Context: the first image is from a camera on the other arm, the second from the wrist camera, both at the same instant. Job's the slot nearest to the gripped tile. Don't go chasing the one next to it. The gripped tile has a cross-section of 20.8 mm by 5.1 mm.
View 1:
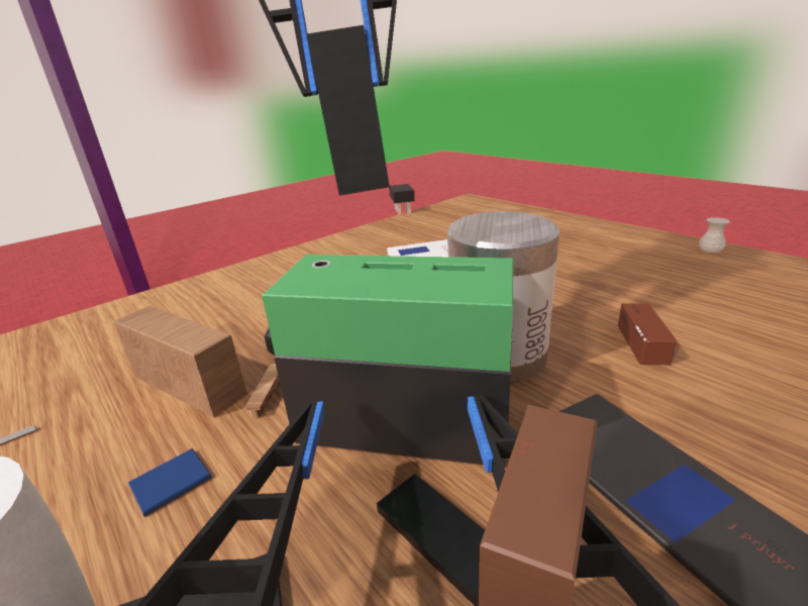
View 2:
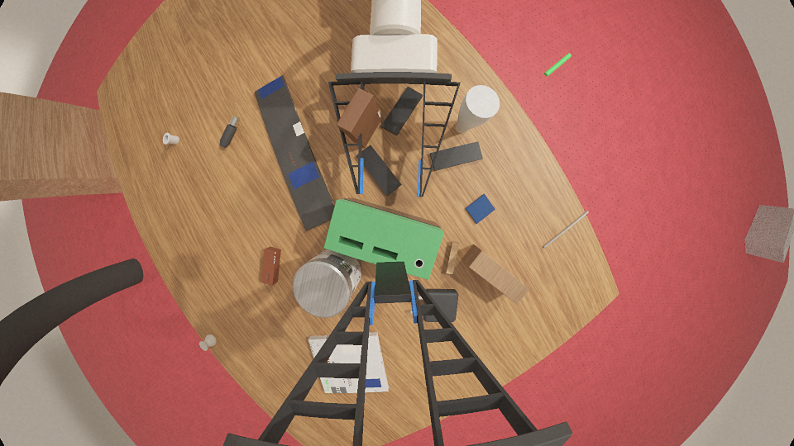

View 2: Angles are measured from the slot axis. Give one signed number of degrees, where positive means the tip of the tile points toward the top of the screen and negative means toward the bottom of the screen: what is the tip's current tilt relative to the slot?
5

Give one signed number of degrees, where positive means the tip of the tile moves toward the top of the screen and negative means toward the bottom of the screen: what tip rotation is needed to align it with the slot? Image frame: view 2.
-5

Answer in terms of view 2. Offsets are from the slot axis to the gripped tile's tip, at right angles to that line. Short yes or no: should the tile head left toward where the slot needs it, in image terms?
Yes

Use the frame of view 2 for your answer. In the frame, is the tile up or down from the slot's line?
It's down from the line in the frame.

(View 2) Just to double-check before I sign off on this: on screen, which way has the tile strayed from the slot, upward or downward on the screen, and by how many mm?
Downward, 1.7 mm

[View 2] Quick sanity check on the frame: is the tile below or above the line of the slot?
Below

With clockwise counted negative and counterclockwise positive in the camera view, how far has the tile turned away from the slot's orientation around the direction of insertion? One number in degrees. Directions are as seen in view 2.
+18°

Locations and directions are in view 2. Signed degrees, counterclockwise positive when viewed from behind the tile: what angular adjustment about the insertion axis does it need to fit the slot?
-18

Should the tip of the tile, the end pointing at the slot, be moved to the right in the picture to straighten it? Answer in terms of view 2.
Yes

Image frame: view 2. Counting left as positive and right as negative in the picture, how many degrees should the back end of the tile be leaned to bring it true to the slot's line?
5°
